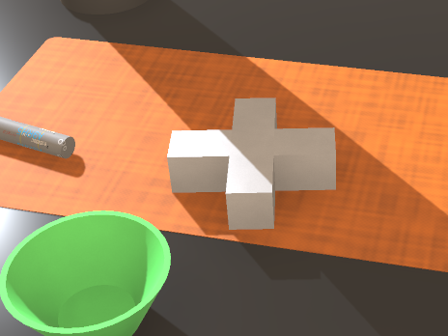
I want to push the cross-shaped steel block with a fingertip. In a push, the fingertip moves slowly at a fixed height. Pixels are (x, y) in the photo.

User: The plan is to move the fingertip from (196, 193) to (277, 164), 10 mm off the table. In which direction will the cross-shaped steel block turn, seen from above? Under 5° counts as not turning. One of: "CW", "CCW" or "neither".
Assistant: CCW
